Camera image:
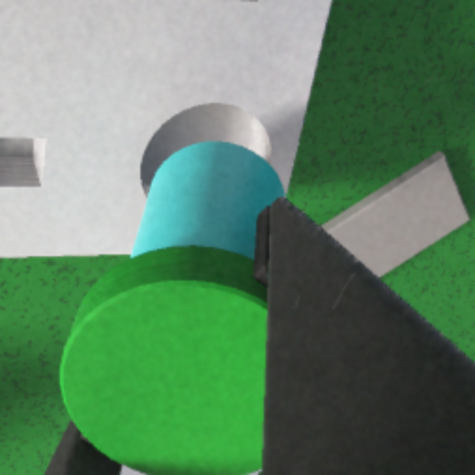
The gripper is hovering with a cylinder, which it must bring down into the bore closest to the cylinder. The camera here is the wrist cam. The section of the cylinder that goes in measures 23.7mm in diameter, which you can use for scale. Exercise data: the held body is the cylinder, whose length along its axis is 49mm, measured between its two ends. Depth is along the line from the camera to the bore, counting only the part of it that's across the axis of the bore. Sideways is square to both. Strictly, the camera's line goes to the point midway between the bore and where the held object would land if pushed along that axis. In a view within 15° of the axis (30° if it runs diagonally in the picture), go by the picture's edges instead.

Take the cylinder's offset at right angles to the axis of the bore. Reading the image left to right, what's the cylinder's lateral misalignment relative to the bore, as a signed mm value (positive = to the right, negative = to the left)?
-1.9 mm
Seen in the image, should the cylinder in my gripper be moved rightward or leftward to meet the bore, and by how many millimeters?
Rightward, 1.9 mm
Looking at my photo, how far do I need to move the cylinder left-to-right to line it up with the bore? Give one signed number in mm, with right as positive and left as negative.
+1.9 mm
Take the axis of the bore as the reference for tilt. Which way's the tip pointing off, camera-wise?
Away from the camera.
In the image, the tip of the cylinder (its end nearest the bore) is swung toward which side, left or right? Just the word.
right
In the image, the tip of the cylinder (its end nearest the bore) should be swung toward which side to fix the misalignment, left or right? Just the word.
left
